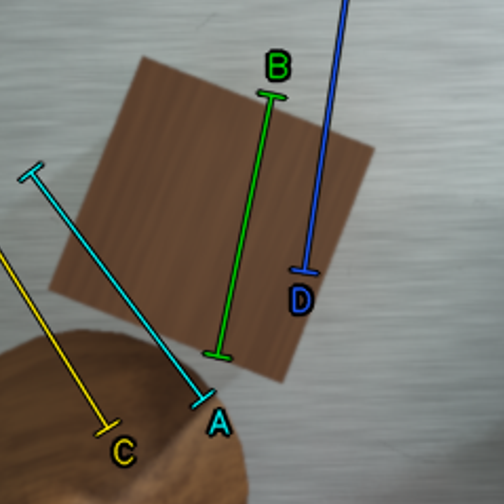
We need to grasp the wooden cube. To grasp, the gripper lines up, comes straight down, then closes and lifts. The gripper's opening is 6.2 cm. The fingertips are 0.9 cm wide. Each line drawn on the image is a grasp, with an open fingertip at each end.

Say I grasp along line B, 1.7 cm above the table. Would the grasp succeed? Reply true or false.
true
